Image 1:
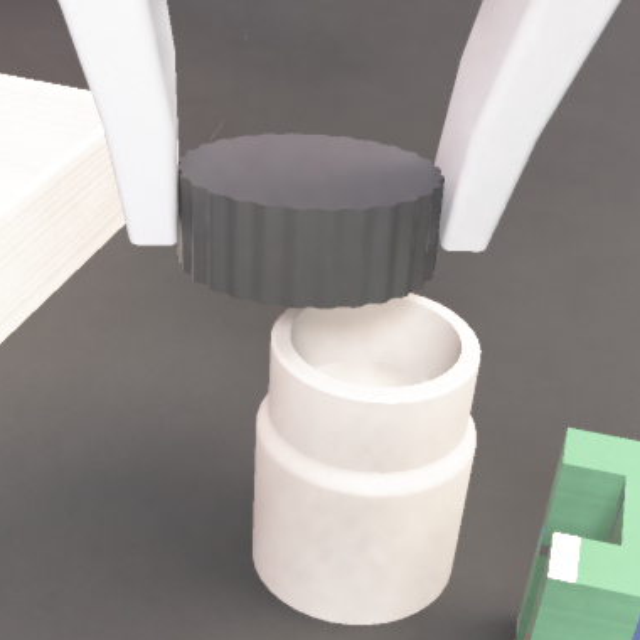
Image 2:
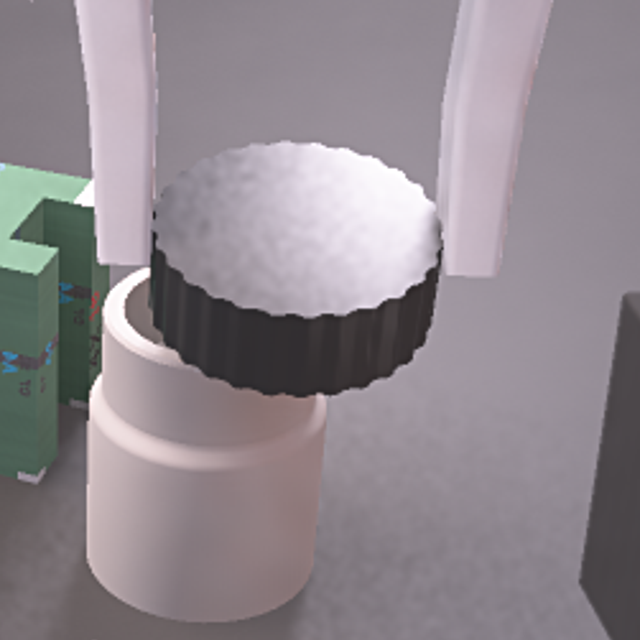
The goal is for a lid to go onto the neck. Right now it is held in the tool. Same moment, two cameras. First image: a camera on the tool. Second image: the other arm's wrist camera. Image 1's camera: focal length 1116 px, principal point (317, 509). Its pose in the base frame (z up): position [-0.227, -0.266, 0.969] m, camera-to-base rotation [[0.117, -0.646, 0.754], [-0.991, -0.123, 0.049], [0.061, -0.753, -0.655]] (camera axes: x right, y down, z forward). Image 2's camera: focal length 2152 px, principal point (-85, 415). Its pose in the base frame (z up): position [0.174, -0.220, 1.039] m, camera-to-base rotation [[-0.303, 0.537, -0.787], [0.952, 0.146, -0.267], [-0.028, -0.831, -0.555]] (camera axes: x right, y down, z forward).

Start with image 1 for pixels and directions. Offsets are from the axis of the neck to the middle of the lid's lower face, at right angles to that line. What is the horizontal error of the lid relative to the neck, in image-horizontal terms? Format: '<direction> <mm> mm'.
left 11.1 mm

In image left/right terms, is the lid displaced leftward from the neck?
Yes

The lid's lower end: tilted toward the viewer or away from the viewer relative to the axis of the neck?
Toward

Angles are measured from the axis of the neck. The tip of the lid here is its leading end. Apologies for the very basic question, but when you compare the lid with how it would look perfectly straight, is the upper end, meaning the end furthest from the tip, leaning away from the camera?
Yes

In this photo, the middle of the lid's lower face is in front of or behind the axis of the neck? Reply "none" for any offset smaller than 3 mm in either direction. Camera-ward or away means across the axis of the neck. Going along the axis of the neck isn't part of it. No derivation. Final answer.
Behind

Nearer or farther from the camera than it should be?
farther
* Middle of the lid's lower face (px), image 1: (306, 259)
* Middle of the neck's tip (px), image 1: (376, 338)
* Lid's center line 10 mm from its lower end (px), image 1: (309, 192)
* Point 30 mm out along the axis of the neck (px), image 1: (398, 139)
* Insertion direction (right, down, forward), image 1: [-0.06, 0.75, 0.65]
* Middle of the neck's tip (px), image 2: (212, 309)
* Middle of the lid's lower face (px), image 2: (289, 304)
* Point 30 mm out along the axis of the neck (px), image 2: (223, 116)
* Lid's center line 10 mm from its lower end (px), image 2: (294, 246)
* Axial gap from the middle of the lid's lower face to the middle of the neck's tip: 0.71 cm
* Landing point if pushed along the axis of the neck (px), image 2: (285, 349)
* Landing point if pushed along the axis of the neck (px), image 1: (304, 301)

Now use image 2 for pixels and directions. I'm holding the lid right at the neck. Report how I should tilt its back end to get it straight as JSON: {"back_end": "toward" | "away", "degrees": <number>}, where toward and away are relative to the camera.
{"back_end": "away", "degrees": 8}

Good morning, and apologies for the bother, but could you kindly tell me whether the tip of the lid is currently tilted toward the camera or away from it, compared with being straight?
Away

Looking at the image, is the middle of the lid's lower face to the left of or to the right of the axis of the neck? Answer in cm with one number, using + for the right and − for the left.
+1.04

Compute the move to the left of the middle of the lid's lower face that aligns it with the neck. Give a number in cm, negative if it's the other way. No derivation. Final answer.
+1.04
